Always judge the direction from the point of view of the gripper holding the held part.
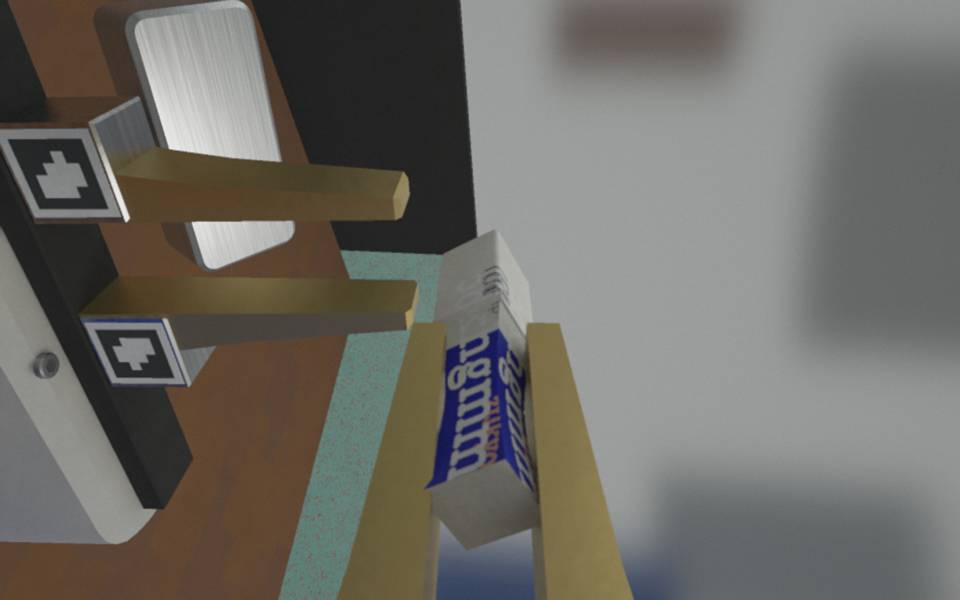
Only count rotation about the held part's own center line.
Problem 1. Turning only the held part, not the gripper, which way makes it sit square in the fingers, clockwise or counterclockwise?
clockwise

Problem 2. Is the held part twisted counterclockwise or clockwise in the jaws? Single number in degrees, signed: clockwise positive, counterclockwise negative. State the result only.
-28.2
